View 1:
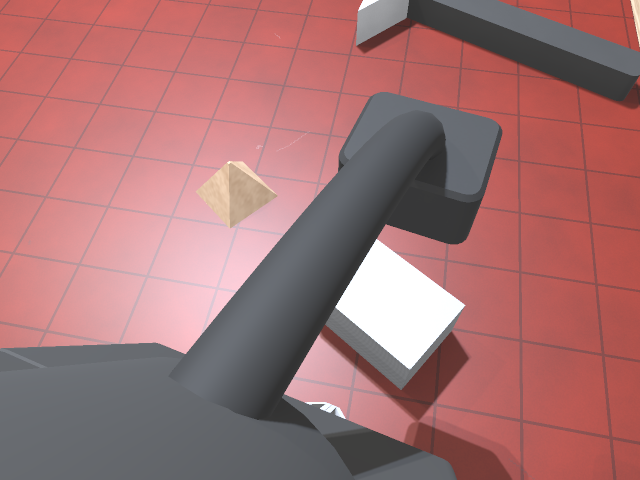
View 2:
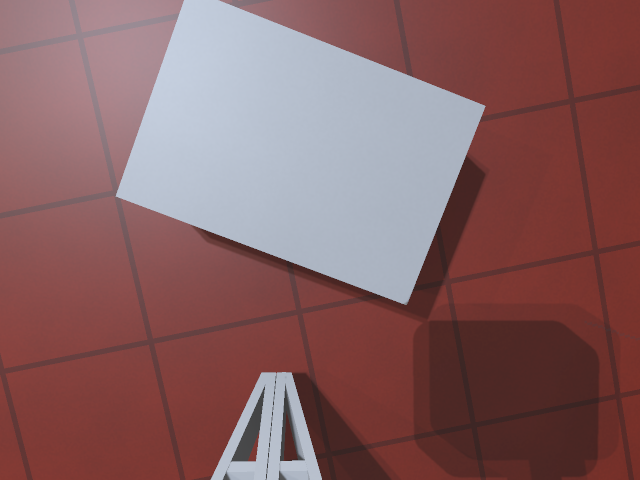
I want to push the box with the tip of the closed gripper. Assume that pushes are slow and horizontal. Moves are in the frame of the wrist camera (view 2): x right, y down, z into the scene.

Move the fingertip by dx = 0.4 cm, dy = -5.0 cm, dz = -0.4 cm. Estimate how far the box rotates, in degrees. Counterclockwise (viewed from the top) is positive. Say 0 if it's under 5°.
0
